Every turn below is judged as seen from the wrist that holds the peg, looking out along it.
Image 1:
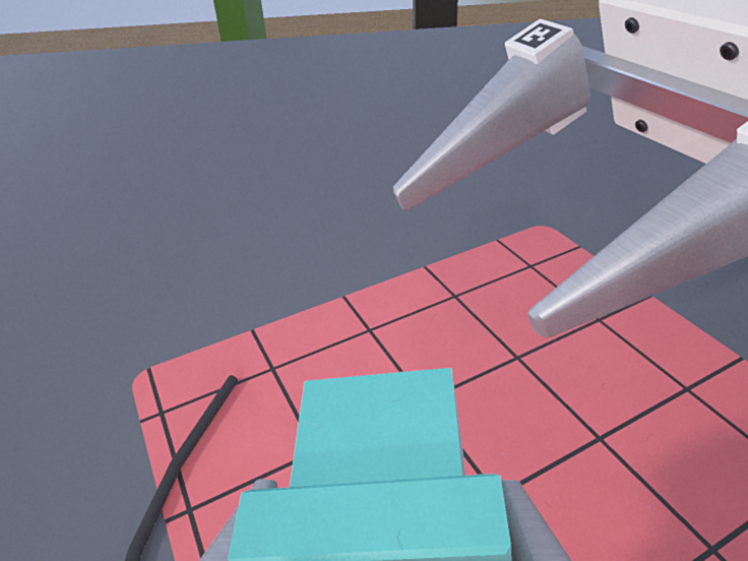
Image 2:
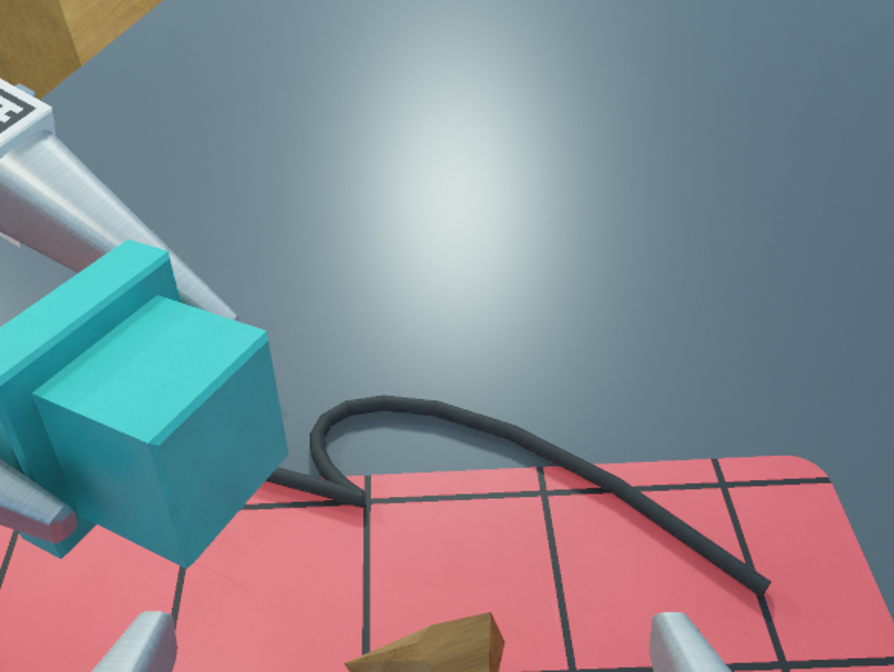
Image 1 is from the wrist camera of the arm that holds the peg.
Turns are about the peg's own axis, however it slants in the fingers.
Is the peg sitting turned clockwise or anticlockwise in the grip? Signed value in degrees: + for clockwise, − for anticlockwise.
-7.7

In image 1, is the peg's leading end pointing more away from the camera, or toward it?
away
